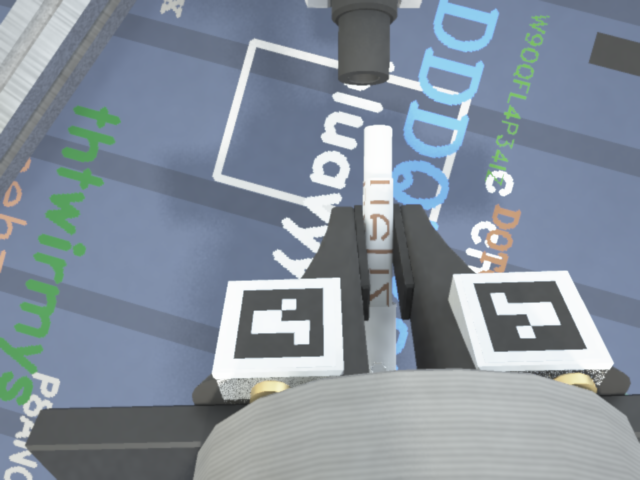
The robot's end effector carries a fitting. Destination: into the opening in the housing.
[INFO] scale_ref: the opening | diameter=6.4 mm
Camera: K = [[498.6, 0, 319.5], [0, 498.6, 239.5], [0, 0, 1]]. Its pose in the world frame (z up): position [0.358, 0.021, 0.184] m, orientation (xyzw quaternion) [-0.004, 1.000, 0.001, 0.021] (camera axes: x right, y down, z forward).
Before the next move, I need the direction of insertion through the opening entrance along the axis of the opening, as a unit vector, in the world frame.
[0.00, -1.00, 0.03]
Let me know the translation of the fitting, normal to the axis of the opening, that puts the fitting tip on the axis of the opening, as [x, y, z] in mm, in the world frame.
[3.1, 0.0, -0.2]
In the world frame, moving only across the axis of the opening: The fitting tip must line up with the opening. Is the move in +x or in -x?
+x
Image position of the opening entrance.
[363, 78]
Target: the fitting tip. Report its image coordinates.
[378, 128]
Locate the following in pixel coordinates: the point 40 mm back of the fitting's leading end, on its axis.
[376, 315]
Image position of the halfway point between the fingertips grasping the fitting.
[375, 221]
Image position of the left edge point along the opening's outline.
[348, 79]
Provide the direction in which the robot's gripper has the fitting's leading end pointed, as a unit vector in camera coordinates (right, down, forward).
[0.00, -1.00, -0.03]
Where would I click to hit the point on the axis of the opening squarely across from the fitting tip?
[363, 128]
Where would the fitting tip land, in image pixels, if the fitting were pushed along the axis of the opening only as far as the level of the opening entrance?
[378, 78]
